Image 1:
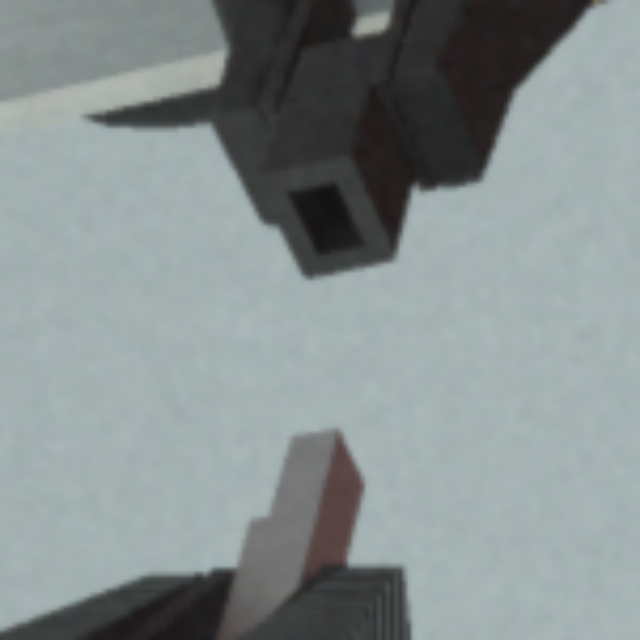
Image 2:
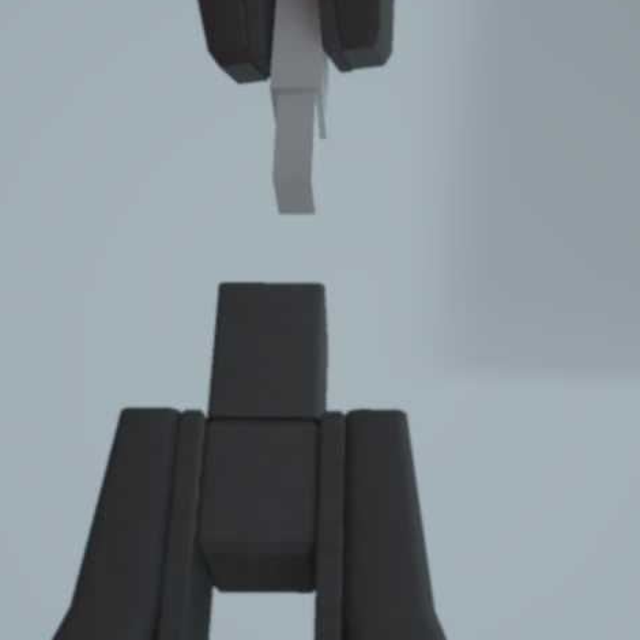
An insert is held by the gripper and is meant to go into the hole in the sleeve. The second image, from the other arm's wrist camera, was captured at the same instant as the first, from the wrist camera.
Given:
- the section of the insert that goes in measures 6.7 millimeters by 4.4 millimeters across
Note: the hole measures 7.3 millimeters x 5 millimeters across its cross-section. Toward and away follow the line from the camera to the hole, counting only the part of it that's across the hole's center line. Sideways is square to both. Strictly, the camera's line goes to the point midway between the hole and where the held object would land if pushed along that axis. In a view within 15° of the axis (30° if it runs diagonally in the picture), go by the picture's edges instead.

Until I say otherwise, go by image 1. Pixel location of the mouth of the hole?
[326, 219]
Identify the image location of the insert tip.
[329, 458]
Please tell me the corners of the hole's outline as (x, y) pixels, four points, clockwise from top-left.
[286, 192], [336, 181], [366, 245], [317, 256]
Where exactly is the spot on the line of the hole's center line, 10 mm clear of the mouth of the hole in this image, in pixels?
[307, 280]
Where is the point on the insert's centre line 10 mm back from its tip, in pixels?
[309, 533]
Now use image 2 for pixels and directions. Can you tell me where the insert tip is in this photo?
[294, 197]
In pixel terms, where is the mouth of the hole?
[275, 317]
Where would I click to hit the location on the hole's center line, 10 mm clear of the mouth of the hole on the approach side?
[280, 231]
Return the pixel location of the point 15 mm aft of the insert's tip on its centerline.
[299, 97]
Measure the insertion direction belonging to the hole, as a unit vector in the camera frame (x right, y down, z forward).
[-0.01, 0.88, -0.48]
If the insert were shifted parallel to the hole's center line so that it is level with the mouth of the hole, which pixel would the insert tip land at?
[285, 371]
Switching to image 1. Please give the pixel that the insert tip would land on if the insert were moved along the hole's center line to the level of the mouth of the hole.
[368, 311]
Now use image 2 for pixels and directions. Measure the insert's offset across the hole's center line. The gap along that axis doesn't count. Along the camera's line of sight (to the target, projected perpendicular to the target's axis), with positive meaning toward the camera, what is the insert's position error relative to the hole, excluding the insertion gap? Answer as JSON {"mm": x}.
{"mm": -11}
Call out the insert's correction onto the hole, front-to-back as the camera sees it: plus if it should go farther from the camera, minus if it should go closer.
-11 mm
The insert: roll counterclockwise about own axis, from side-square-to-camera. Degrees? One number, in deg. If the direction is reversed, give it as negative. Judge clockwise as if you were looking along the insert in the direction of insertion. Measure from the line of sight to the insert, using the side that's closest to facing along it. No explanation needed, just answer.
-7
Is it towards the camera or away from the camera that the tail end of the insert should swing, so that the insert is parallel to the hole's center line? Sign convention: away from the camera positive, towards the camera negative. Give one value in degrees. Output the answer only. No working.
0
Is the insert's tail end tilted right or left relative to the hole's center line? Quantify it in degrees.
0°
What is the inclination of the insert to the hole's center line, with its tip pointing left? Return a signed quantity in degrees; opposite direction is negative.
0
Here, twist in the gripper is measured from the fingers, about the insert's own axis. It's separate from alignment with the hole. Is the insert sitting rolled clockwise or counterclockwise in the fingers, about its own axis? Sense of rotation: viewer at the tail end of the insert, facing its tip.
counterclockwise
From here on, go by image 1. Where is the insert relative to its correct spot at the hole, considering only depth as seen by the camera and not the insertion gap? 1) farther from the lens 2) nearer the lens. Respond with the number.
1
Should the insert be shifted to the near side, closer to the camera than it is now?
Yes
